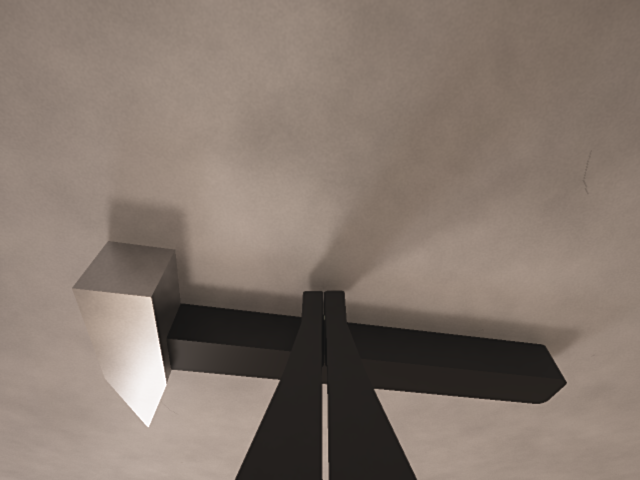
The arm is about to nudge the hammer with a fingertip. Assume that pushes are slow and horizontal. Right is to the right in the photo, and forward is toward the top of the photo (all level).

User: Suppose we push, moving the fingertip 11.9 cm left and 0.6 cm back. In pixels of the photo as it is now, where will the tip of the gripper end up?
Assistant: (43, 309)

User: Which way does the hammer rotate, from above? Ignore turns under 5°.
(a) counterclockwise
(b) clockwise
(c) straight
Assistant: a

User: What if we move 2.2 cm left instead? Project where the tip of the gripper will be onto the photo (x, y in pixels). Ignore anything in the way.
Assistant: (270, 299)

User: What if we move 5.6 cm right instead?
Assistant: (458, 299)
